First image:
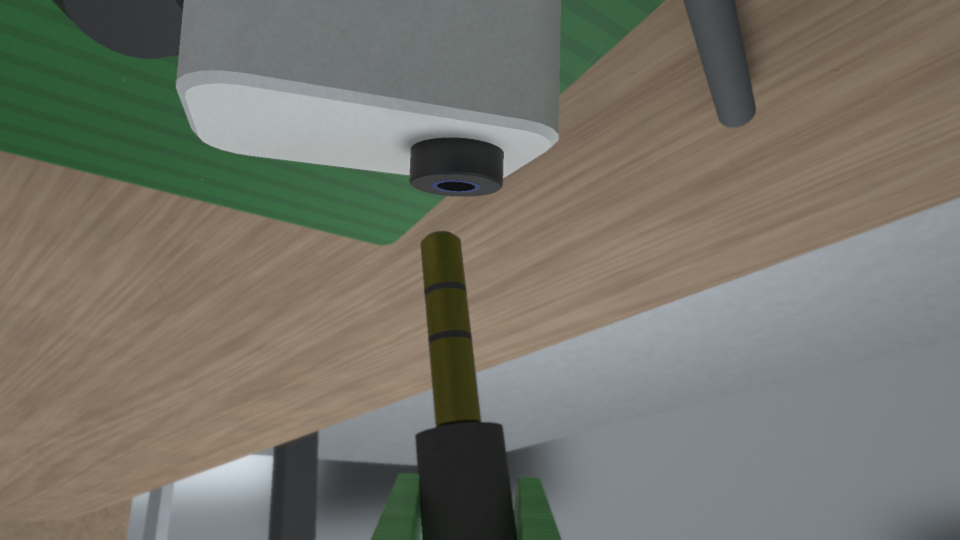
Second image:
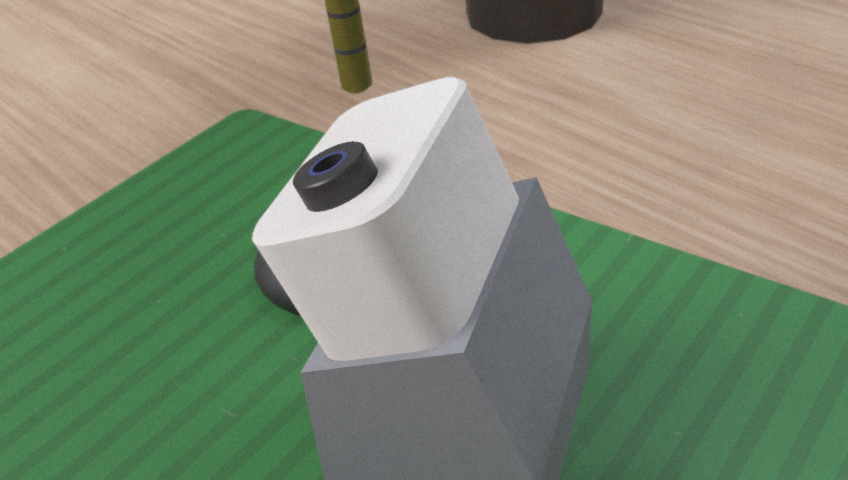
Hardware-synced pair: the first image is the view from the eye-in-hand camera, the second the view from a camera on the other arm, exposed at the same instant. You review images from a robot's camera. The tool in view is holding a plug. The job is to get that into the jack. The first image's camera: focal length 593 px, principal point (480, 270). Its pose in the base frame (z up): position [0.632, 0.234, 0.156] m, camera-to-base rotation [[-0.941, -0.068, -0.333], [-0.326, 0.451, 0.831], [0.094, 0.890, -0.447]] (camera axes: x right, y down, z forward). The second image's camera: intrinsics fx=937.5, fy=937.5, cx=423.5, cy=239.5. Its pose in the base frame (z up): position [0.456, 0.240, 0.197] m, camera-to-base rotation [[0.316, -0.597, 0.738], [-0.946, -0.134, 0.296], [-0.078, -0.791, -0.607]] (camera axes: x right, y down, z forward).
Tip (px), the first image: (440, 237)
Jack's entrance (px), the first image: (456, 186)
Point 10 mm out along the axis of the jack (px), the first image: (453, 241)
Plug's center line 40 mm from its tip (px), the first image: (466, 509)
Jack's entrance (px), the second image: (327, 163)
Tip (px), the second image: (357, 88)
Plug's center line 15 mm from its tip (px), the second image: (345, 18)
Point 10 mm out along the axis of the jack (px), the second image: (304, 122)
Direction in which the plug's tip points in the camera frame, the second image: [0.12, 0.77, 0.62]
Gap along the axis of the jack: 12 mm
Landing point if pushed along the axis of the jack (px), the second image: (383, 136)
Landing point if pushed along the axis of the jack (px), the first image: (443, 166)
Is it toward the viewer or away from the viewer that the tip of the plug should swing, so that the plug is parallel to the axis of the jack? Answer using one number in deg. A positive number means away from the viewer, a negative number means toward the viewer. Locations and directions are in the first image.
-19
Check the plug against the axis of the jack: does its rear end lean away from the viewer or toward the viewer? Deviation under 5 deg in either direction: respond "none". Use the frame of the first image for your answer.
Toward
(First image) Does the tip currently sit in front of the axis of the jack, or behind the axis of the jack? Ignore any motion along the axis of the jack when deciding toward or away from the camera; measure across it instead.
In front
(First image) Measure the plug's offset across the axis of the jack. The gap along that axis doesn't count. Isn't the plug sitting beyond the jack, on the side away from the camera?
No
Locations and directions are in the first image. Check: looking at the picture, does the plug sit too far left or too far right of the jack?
Too far left
